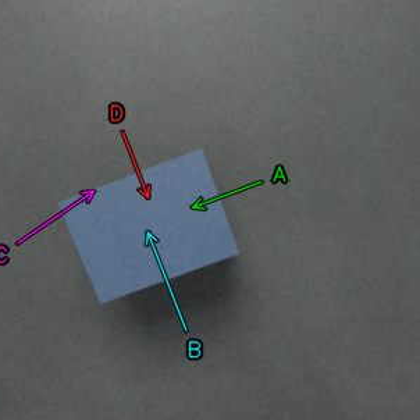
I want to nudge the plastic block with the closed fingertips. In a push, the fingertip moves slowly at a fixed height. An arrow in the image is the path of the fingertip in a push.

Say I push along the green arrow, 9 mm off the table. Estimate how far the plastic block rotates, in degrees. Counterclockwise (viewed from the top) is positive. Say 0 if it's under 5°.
0
